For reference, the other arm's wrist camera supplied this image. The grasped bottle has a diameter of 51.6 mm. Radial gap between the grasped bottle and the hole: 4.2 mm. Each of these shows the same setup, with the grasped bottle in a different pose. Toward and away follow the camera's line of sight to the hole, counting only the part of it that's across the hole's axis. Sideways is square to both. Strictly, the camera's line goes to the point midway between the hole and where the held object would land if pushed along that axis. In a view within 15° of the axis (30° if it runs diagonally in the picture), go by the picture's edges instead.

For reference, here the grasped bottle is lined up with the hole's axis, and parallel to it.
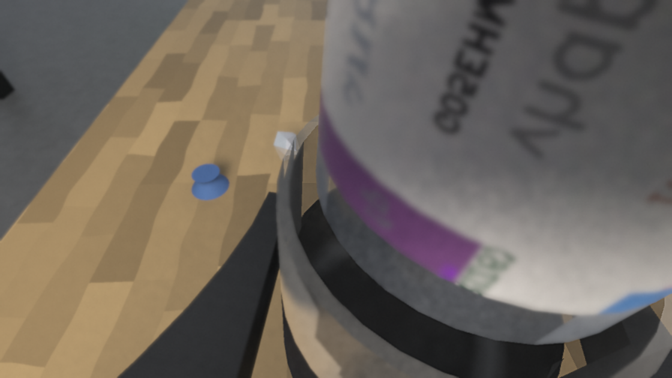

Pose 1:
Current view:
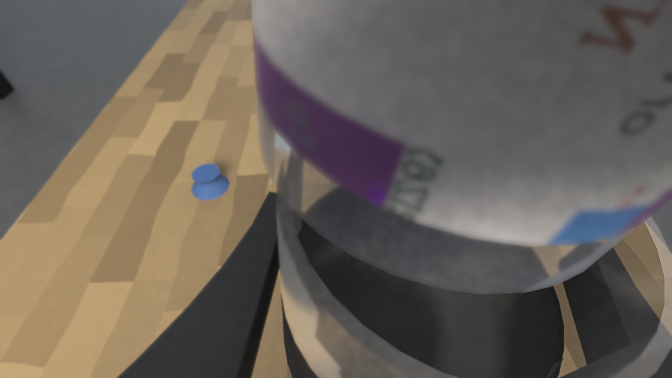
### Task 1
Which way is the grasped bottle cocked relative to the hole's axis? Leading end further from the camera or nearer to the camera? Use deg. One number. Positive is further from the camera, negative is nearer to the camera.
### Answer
-3

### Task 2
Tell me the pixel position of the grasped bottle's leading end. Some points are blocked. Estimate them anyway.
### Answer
x=426, y=146

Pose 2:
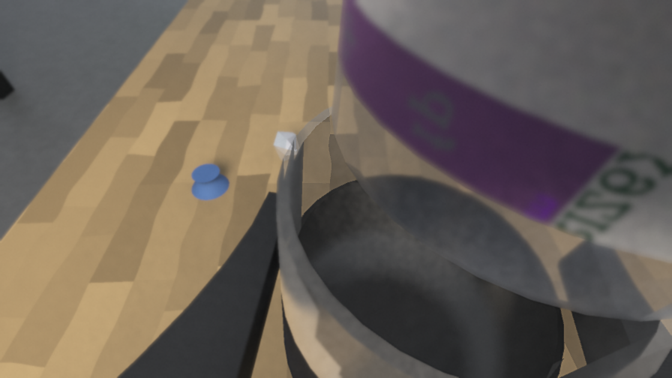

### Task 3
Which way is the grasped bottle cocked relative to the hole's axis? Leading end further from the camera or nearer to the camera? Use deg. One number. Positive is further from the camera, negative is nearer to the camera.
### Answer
0

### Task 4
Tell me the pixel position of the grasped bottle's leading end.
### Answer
x=515, y=139

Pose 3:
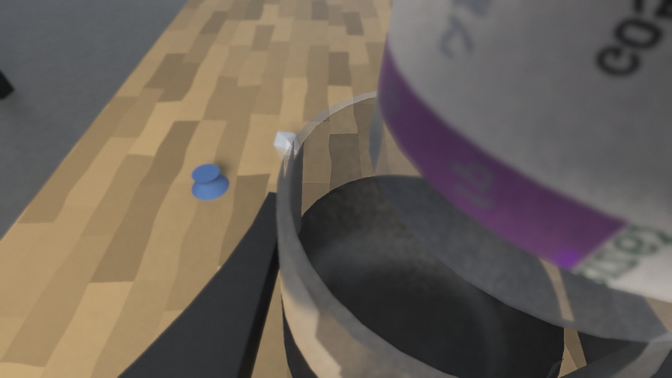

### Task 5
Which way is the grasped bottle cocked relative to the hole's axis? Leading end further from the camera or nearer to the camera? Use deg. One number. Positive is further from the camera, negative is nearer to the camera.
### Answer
1

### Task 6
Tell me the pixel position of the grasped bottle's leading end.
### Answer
x=534, y=168

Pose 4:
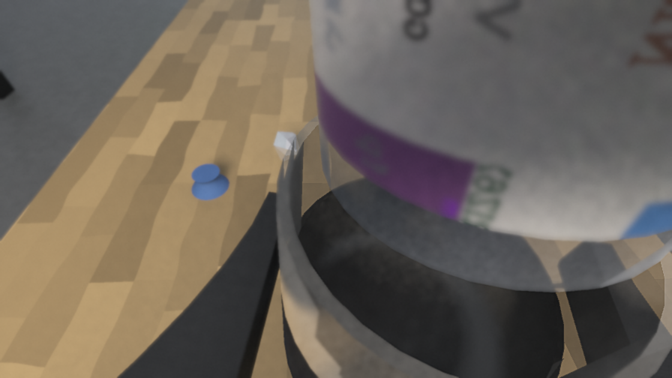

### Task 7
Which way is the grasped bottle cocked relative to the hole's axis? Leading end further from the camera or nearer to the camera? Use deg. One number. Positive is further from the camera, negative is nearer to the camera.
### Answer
-1

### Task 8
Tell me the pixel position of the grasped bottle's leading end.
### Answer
x=477, y=157
